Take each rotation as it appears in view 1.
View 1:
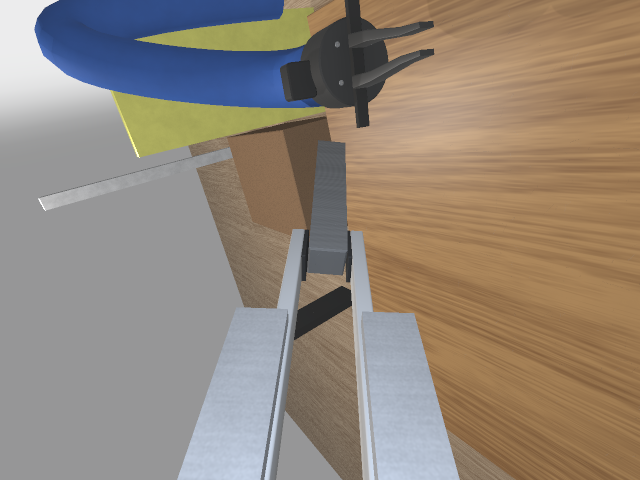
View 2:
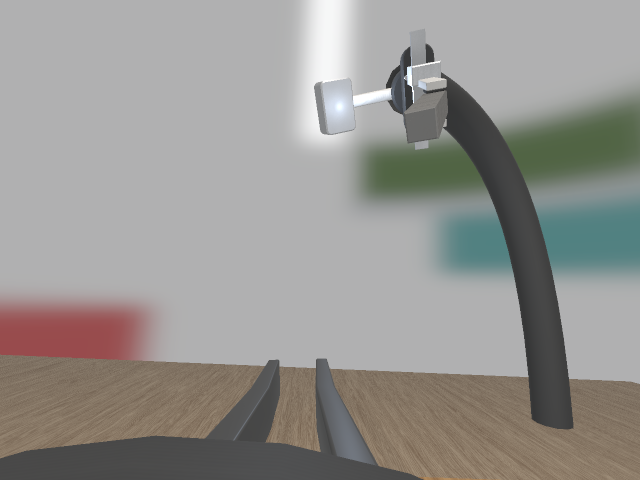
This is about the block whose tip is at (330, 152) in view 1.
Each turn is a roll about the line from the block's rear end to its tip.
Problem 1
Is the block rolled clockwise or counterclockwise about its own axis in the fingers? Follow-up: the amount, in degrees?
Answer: clockwise, 4°
